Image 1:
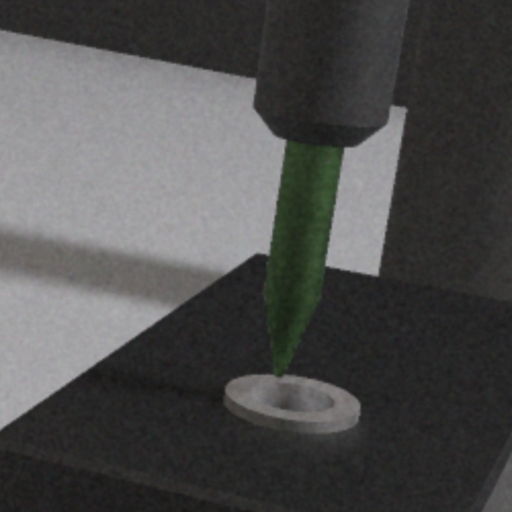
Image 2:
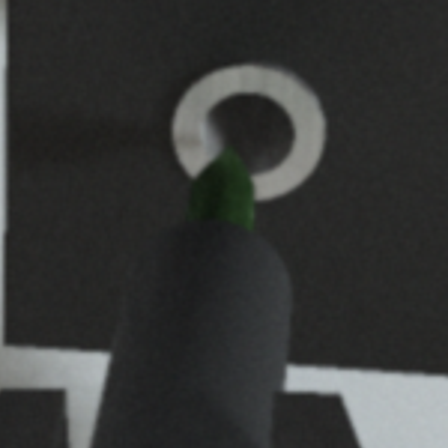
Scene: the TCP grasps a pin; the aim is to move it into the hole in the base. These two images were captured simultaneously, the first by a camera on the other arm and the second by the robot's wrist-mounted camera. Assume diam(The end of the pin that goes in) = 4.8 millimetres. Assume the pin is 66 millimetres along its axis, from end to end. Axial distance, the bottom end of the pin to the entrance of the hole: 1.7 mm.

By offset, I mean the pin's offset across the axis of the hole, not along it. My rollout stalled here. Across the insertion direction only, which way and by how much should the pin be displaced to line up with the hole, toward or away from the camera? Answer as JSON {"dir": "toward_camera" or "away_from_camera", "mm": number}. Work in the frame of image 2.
{"dir": "toward_camera", "mm": 1}
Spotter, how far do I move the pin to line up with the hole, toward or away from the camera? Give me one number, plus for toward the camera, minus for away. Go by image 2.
+1 mm
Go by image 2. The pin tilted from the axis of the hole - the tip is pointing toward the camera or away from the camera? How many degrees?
Away, 2.5°
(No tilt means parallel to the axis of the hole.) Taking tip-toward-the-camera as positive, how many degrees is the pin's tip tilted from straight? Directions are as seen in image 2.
-2.5 degrees
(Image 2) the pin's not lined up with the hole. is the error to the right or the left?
to the left
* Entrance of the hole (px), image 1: [292, 397]
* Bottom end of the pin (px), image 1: [278, 376]
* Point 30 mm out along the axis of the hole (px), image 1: [348, 42]
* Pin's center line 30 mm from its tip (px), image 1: [335, 16]
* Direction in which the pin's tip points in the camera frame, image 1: [-0.10, 0.92, 0.37]
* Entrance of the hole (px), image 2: [248, 134]
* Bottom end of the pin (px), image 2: [229, 150]
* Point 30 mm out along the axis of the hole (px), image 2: [225, 350]
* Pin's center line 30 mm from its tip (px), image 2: [200, 353]
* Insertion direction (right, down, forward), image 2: [0.02, -0.39, 0.92]
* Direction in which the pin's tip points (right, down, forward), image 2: [0.02, -0.35, 0.94]
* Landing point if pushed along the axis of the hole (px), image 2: [230, 139]
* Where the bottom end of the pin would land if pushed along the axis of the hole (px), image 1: [275, 395]
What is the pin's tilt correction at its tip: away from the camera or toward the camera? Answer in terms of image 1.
The tip needs 2.5° away from the camera.
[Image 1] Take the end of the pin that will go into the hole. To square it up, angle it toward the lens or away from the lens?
Away from the lens
